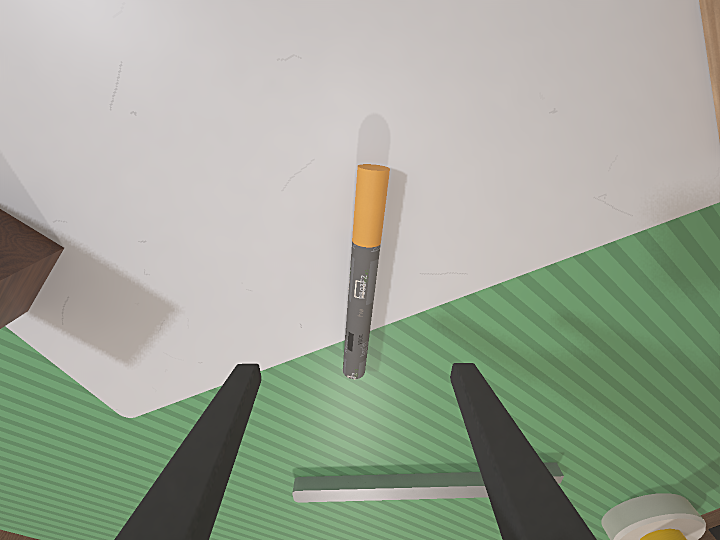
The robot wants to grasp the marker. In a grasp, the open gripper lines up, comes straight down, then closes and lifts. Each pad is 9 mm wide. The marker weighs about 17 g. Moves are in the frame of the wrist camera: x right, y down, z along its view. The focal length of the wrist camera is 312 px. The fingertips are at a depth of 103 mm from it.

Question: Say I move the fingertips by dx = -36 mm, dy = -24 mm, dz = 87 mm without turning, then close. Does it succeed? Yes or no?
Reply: No

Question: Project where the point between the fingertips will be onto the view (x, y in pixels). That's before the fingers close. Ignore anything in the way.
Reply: (299, 285)
